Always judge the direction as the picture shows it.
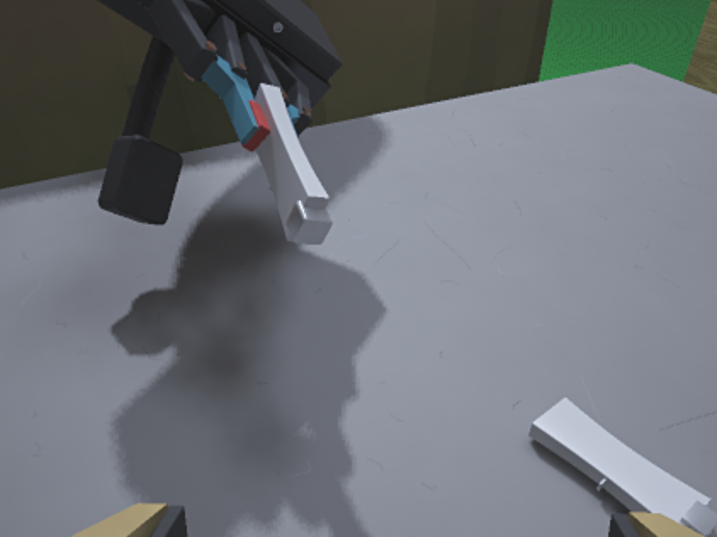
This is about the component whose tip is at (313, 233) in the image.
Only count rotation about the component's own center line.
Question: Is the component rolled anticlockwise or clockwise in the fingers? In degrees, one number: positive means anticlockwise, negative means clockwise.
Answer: +20
